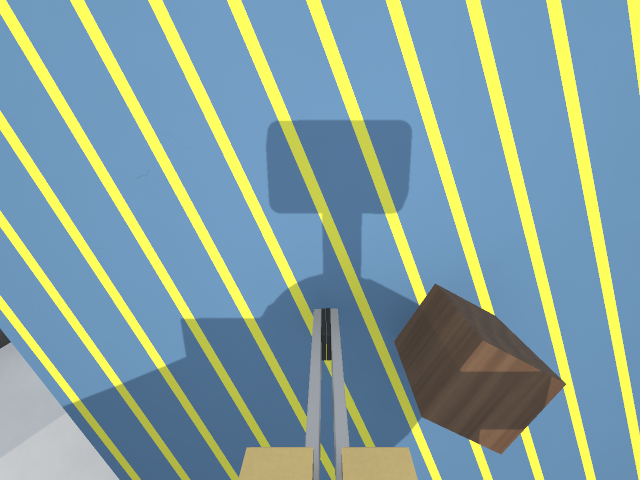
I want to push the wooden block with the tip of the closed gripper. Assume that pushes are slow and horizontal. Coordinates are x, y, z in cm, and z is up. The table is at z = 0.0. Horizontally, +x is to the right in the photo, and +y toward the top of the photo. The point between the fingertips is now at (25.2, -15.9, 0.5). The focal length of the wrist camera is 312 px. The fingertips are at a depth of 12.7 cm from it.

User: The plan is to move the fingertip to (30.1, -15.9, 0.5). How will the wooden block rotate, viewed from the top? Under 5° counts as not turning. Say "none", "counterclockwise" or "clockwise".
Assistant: clockwise

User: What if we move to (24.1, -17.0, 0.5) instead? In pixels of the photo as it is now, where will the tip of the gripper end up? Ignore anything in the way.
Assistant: (297, 342)

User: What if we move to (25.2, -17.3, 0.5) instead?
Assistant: (325, 350)

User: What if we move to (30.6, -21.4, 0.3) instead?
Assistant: (442, 424)
